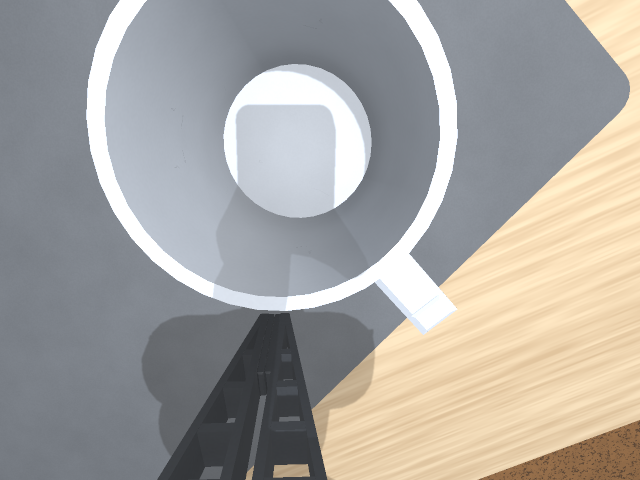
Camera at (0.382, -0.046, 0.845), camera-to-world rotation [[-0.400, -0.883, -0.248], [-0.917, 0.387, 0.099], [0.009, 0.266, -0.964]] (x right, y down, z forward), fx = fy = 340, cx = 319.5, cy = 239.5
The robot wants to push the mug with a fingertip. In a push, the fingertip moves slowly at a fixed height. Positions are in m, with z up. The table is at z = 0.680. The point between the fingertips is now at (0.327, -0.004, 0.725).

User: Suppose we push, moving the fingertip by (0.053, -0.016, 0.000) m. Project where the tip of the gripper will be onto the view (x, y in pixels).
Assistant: (251, 182)

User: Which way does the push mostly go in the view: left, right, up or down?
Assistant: up

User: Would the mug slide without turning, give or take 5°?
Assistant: No

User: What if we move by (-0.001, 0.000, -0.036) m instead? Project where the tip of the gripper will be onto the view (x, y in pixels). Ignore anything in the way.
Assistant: (285, 288)

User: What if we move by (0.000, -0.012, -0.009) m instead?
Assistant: (305, 301)

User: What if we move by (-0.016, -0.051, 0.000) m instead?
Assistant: (412, 309)

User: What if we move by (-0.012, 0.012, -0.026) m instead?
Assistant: (269, 325)

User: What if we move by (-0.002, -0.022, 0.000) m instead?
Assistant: (329, 308)

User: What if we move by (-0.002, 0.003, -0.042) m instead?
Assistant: (281, 287)

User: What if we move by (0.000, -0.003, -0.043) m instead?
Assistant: (290, 279)

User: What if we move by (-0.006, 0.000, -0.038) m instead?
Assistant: (289, 295)
